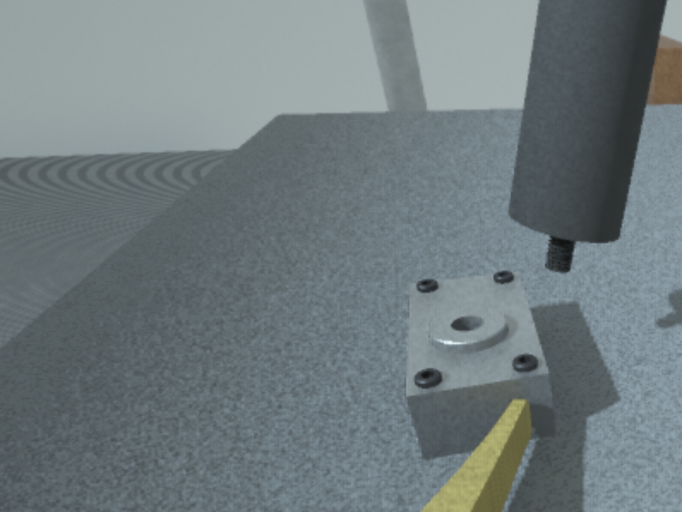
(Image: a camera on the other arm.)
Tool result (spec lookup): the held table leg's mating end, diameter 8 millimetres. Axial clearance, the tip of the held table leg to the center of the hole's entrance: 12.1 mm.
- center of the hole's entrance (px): [467, 323]
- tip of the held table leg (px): [557, 268]
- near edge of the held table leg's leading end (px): [559, 272]
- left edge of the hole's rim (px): [450, 325]
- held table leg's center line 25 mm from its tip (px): [572, 185]
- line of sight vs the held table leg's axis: 72 degrees
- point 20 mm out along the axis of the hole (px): [455, 259]
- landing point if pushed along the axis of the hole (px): [561, 304]
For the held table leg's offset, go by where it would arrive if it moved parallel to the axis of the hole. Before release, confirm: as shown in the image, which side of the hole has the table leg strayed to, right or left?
Right
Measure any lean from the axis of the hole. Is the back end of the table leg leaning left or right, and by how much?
Right, 15°
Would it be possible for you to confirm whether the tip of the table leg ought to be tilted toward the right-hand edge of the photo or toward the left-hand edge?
It ought to be tilted toward the right-hand edge.
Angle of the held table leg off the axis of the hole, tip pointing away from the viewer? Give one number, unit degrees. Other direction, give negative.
-4
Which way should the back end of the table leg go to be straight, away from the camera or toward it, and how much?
Toward the camera, 4 degrees.
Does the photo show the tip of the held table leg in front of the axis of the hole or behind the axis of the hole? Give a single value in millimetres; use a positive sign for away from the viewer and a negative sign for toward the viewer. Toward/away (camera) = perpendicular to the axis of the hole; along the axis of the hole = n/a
5.8
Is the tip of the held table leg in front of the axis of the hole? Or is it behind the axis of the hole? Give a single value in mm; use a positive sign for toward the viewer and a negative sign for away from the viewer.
-5.8
